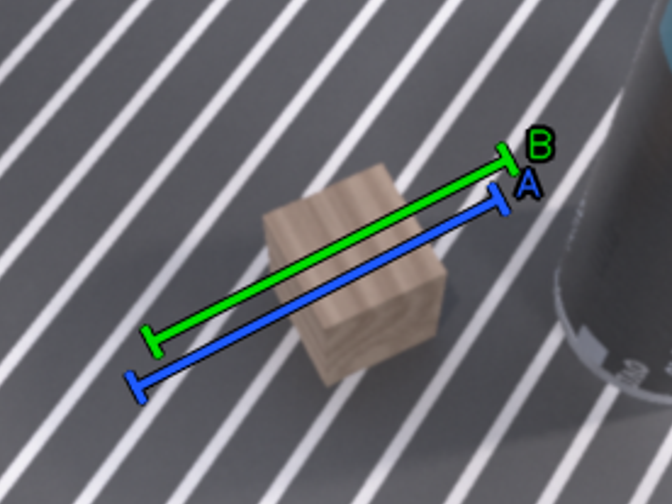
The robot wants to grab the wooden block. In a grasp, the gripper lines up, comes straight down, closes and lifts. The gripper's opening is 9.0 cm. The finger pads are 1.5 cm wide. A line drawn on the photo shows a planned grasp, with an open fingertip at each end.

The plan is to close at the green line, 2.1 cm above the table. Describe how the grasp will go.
It's held firmly, and lifts cleanly.
